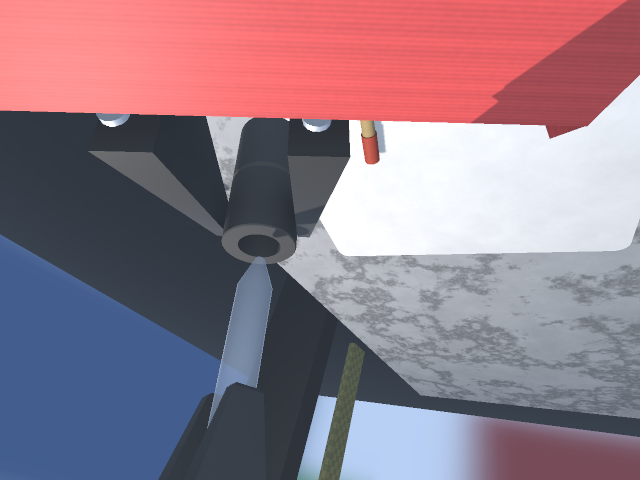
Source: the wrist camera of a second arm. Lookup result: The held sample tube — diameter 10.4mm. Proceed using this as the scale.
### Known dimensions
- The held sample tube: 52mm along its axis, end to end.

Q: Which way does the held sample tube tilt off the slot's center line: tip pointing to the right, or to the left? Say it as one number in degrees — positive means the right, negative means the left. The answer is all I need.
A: +4
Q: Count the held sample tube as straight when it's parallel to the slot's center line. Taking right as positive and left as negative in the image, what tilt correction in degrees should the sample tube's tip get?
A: -4°
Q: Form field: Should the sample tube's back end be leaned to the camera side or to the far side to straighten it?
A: The back end should be leaned 8° to the camera side.
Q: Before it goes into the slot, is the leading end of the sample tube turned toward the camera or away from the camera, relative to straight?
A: toward
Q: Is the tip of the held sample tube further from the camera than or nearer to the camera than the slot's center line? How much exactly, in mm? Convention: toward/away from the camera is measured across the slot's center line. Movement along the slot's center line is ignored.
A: 1.9 mm nearer
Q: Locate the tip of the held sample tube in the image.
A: x=260, y=258
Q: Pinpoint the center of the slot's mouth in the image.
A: x=259, y=246
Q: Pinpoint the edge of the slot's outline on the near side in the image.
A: x=260, y=234
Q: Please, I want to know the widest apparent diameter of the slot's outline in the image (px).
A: 43
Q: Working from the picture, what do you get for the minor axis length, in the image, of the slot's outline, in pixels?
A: 23
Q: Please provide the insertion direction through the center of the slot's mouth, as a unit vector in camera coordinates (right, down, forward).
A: [0.00, -0.83, 0.56]
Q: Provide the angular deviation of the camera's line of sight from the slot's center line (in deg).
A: 58
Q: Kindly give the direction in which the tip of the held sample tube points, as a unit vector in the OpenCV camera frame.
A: [0.09, -0.89, 0.46]
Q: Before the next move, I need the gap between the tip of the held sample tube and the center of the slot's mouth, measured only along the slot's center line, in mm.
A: 5.5
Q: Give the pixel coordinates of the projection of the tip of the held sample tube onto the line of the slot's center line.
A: x=257, y=261
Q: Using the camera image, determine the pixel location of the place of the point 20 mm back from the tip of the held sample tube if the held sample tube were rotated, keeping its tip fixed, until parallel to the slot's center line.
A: x=253, y=320
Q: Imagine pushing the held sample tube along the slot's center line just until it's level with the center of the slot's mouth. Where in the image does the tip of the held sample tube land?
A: x=261, y=243
